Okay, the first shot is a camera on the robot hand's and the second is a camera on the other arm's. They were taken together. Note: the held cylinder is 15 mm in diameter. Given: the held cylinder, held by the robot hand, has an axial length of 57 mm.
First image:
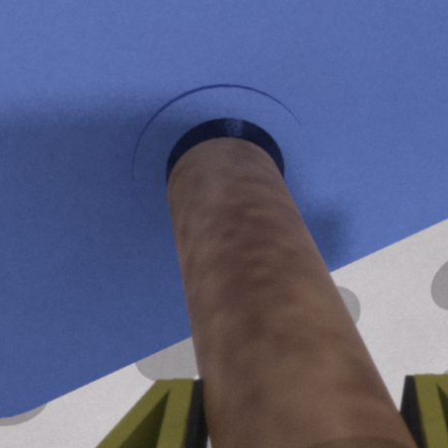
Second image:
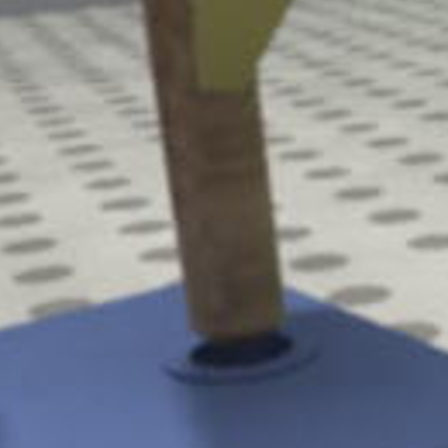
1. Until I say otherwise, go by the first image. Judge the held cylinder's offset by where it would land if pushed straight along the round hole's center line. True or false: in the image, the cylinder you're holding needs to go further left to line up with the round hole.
False

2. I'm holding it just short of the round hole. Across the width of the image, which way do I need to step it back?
To the right.

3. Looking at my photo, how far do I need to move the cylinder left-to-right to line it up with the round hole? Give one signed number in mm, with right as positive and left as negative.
+0.9 mm
